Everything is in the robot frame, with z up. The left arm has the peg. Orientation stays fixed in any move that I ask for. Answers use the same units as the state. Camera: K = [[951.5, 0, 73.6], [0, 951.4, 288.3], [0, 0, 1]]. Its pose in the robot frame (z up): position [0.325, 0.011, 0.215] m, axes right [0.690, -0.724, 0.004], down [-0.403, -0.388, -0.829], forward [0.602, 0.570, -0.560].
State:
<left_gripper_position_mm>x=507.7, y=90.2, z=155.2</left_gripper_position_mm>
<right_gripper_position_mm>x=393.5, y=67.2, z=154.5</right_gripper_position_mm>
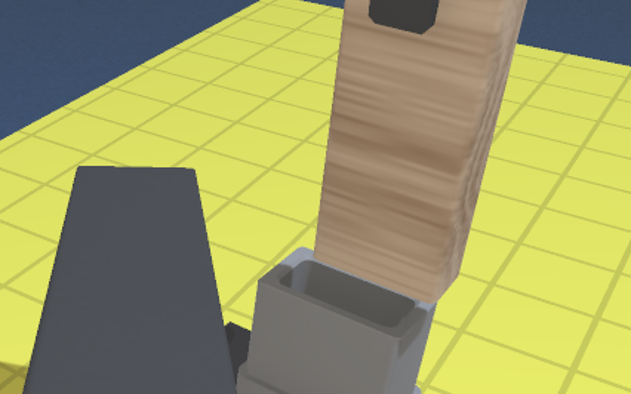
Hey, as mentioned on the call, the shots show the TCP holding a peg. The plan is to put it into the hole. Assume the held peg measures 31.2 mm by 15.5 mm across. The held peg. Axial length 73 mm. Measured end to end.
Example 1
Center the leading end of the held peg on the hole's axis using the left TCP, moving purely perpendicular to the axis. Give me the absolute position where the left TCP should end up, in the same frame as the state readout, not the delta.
x=510.1, y=99.4, z=155.2
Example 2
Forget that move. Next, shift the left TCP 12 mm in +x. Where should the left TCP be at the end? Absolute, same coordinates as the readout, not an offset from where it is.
x=519.7, y=90.2, z=155.2
